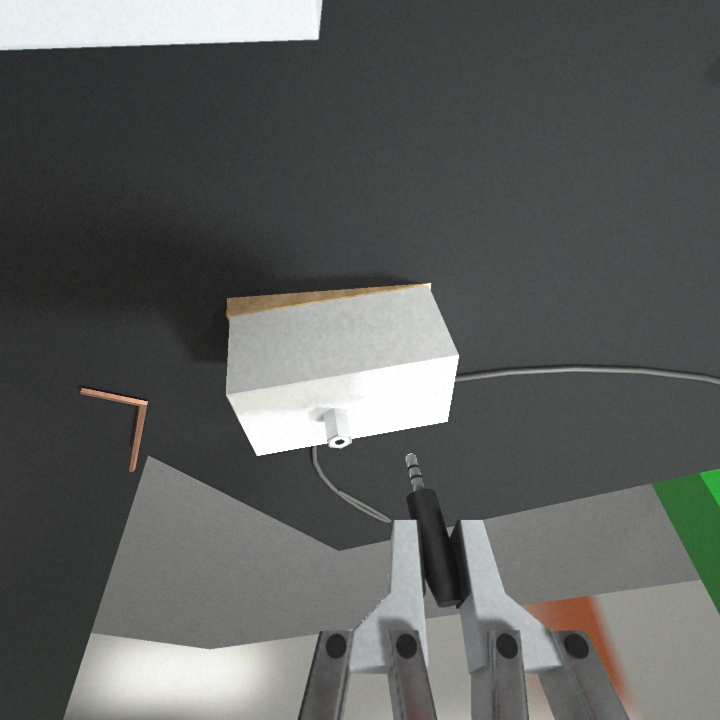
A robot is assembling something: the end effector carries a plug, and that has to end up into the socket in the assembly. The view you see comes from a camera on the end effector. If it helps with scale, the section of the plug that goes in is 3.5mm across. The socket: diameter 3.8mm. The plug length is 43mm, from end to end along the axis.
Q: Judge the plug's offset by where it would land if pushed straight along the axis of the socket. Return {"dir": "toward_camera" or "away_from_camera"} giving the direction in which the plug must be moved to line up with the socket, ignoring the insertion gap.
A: {"dir": "away_from_camera"}
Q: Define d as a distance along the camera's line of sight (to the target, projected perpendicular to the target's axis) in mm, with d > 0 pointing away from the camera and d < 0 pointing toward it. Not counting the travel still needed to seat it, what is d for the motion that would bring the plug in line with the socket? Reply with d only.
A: 2.5
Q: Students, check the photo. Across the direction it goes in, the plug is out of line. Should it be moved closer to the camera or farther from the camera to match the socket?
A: Farther
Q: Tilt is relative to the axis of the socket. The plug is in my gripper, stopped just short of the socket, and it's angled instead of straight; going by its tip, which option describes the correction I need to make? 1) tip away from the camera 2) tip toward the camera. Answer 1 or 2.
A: 2
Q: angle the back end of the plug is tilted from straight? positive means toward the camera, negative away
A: +3°
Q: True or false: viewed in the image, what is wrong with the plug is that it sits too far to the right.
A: True
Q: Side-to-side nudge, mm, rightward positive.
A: -21.8 mm
